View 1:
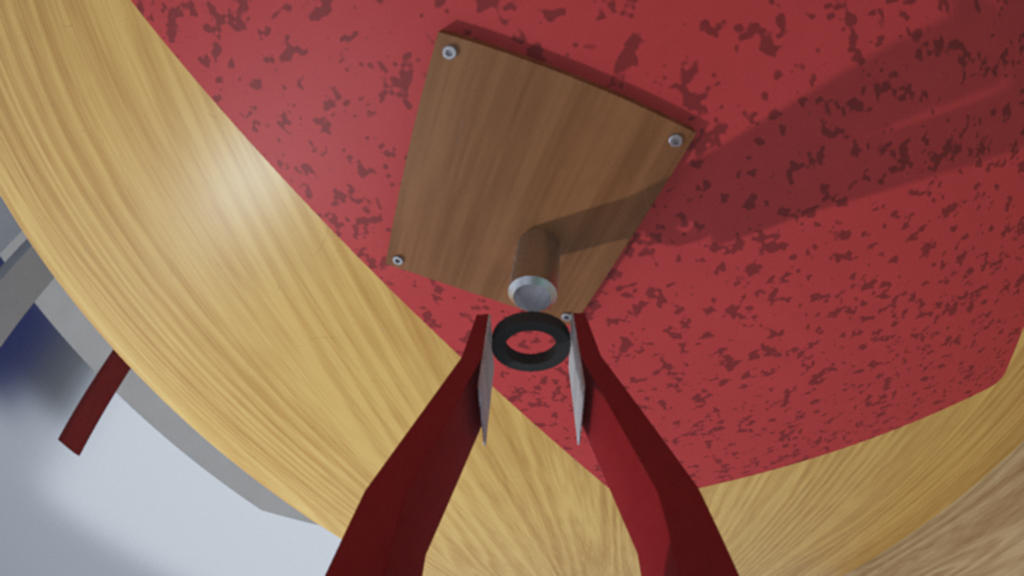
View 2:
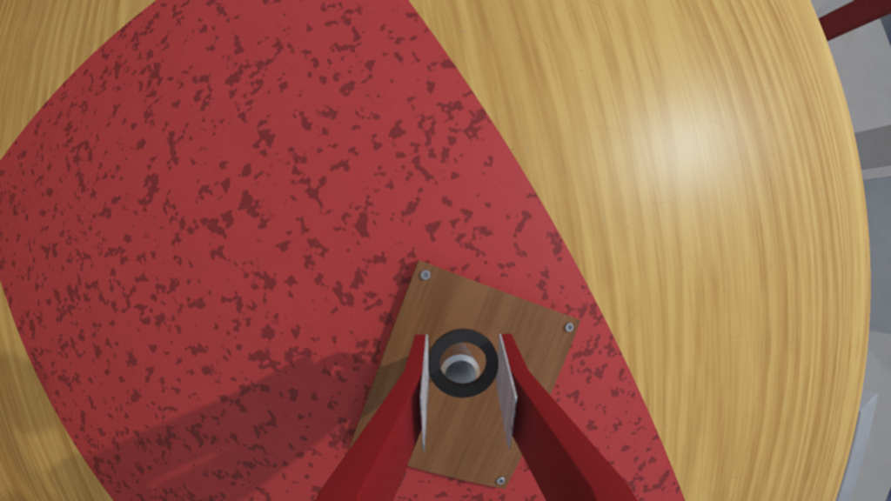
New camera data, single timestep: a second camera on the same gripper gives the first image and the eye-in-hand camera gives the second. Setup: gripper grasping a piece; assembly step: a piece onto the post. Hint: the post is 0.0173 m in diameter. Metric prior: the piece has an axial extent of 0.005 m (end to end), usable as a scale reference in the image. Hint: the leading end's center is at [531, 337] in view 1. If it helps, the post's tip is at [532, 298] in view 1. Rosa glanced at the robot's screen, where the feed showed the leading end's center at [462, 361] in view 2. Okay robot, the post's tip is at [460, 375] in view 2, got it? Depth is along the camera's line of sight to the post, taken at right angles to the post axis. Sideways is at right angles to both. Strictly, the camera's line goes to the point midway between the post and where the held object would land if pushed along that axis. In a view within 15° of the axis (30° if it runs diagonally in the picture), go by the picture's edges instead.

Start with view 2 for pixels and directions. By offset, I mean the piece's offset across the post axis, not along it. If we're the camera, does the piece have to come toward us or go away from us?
away from us
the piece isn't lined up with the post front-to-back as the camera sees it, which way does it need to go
back, away from the camera
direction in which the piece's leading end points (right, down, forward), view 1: [0.02, -0.68, 0.73]
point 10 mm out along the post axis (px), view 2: [464, 383]
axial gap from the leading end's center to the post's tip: 10 mm
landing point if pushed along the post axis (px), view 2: [459, 354]
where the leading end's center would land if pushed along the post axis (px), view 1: [533, 316]
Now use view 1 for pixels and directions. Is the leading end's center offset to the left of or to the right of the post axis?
right
